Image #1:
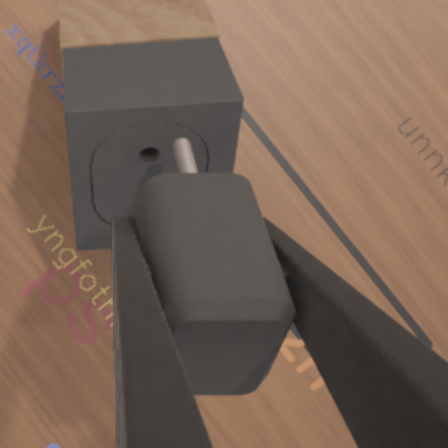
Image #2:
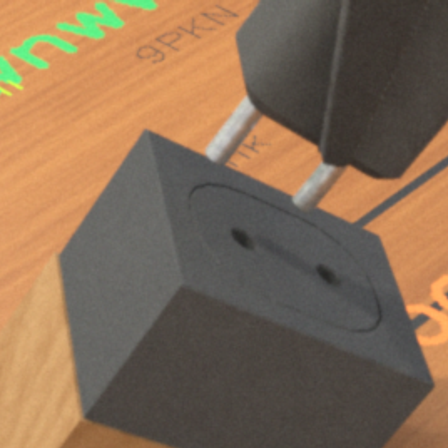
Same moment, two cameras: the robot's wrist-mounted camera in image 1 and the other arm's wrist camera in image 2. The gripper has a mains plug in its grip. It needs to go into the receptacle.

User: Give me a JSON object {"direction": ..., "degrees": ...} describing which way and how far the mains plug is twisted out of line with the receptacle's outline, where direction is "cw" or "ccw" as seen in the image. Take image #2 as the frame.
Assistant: {"direction": "cw", "degrees": 5}
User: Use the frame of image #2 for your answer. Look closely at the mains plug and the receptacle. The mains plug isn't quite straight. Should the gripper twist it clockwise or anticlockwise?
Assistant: anticlockwise
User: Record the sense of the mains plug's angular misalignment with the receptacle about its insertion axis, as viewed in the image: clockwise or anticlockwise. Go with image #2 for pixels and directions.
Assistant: clockwise
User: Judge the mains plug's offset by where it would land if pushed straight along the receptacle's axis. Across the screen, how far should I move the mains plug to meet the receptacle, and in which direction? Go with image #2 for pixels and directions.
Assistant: 12.3 mm to the right
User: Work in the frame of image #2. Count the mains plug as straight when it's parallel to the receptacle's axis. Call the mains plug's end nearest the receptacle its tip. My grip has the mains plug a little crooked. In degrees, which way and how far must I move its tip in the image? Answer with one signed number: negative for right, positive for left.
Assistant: -2°
